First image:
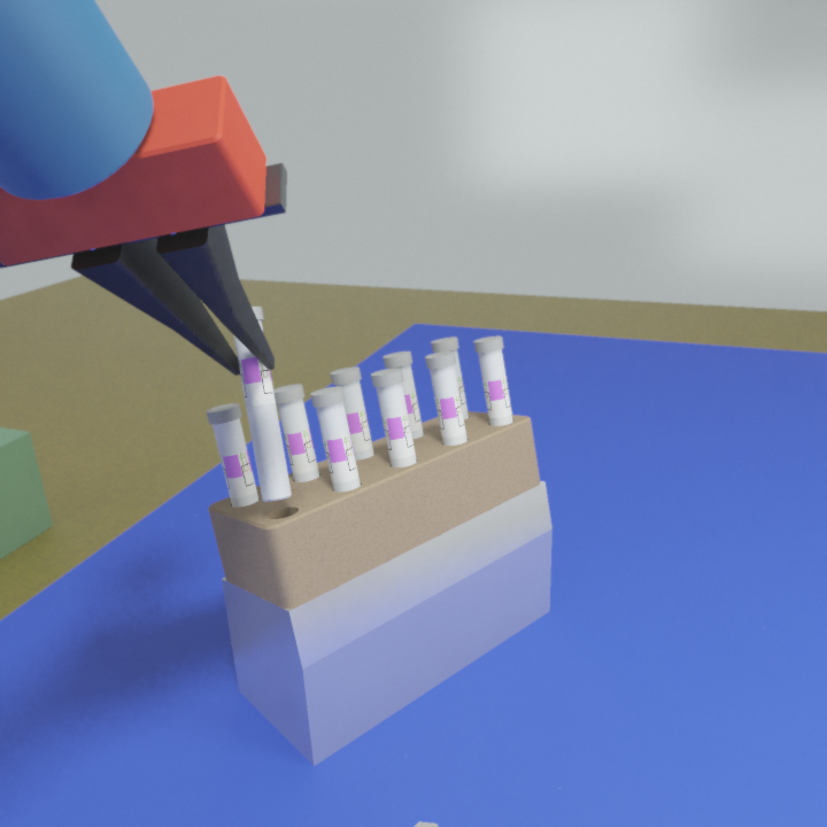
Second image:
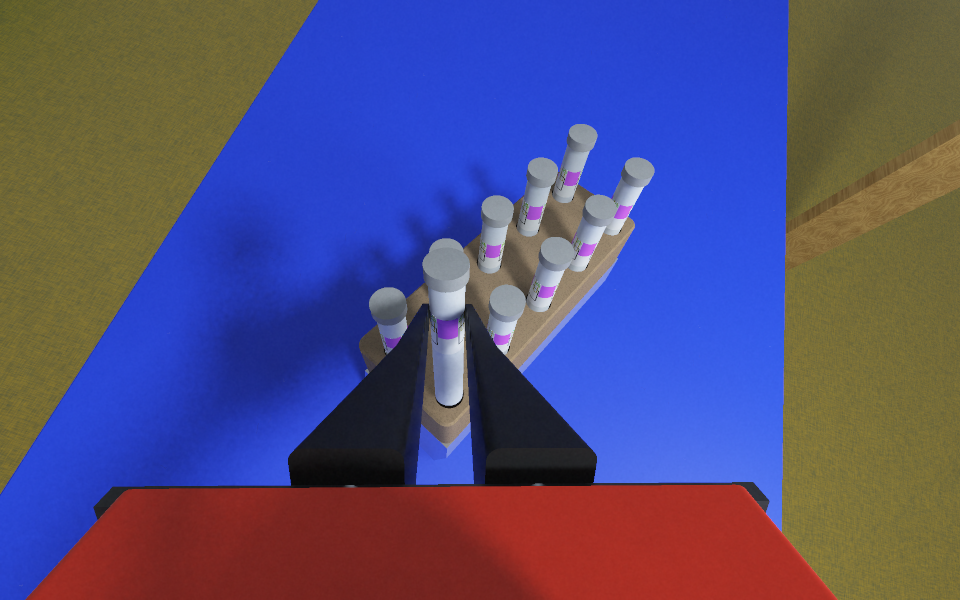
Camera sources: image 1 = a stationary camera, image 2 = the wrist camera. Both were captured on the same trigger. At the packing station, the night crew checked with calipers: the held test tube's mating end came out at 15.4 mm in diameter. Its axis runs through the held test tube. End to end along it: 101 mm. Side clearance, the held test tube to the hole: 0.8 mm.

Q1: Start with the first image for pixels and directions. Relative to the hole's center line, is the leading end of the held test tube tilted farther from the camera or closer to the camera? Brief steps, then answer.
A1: If it were straight, the held test tube would be seen about 73° from end-on
It's seen about 85° from end-on
Its back end leans 85 - 73 = 12° farther from the camera, so its leading end points closer to the camera
Answer: closer
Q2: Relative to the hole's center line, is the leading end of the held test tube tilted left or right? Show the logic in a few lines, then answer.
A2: Leading end at (277, 499)
50 mm back along its center line: (261, 406)
If it were straight, that would be at (256, 408)
The difference has a component of 5.2 px right
At about 1.95 px/mm, that's 5.2 / 1.95 = 2.7 mm
Its back end leans asin(2.7 / 50) = 3° that way, so its leading end points left
Answer: left
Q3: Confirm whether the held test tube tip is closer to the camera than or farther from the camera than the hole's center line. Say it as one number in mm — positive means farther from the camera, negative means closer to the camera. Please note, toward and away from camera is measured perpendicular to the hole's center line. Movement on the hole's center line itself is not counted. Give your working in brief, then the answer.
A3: The first image: leading end at (277, 499), hole at (283, 513)
The second image: leading end at (449, 394), hole at (449, 394)
Let g be the gap along the axis, d the offset away from the first image's camera, and s the offset to the right in the first image
s ≈ -1.3 mm
In the first image it looks 7.9 mm out along the axis: 0.95 g + 0.31 d = 7.9
In the second image it looks -0.1 mm out along the axis: 0.3 g + 0.89 d + 0.35 s = -0.1
Solving: g = 9.2 mm, d = -2.7 mm
Answer: -2.7
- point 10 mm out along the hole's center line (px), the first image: (279, 495)
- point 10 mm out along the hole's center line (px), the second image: (449, 388)
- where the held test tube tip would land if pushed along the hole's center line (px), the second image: (448, 399)
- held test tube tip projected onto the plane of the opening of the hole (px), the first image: (281, 515)
